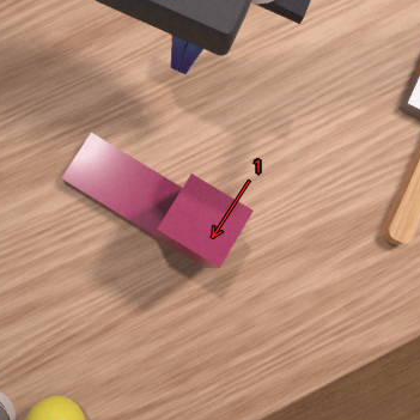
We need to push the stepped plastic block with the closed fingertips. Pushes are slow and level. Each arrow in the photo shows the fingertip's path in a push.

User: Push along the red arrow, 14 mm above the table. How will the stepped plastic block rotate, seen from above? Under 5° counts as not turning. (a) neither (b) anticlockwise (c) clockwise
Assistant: c

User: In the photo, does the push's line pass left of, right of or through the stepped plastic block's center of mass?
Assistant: Right of it

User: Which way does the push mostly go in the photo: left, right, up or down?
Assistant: down

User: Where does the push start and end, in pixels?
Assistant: From [248, 181] to [212, 237]
